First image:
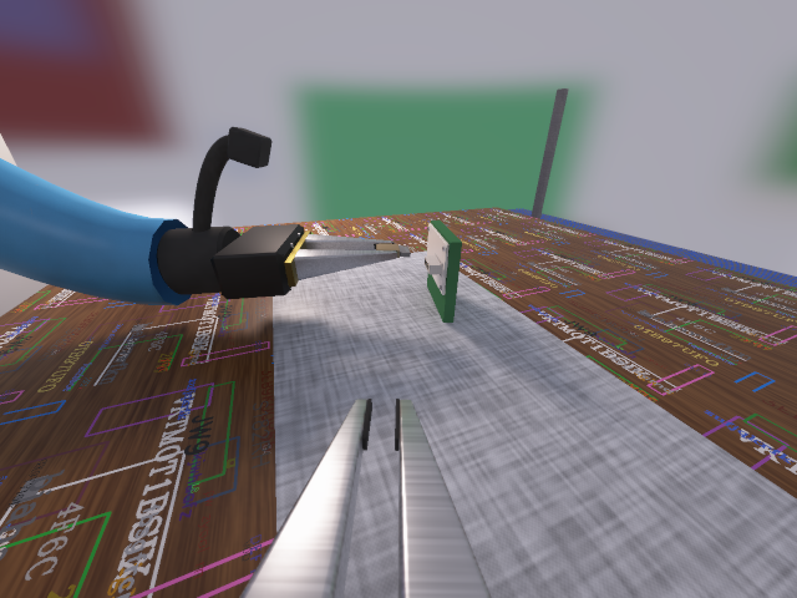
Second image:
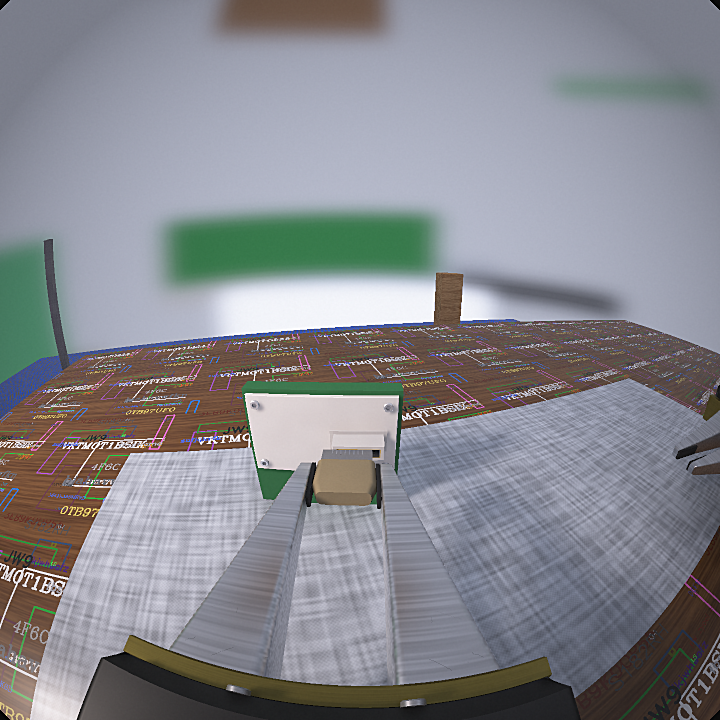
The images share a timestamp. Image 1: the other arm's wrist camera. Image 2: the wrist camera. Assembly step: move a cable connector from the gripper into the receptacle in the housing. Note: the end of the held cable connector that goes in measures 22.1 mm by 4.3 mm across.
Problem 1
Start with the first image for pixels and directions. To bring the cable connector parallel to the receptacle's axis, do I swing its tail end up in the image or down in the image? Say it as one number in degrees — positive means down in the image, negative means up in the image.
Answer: +4
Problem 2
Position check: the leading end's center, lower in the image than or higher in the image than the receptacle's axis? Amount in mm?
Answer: 14 mm higher
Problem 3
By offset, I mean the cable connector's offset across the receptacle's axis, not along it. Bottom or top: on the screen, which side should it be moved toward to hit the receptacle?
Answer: bottom
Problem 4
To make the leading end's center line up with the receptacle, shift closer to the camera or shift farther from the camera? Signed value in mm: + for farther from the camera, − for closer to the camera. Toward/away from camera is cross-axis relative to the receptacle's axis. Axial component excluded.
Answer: 0
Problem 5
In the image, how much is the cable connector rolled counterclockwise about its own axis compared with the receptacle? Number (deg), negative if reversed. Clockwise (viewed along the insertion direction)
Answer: 0
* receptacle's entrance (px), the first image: [426, 264]
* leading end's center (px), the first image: [409, 251]
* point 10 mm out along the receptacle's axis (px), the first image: [416, 265]
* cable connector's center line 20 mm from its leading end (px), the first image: [388, 250]
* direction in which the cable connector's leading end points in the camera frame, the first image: [0.99, 0.02, 0.12]
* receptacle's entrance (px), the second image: [358, 453]
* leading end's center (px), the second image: [347, 453]
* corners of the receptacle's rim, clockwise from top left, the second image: [336, 449], [379, 450], [379, 457], [336, 456]
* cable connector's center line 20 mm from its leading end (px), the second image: [345, 480]
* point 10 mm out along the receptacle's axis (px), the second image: [357, 465]
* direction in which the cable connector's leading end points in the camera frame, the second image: [0.02, -0.27, 0.96]
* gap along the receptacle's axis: 18 mm
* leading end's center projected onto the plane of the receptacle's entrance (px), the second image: [349, 433]
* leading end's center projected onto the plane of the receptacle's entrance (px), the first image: [426, 251]
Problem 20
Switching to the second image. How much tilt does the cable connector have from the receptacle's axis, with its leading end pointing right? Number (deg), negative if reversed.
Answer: 0
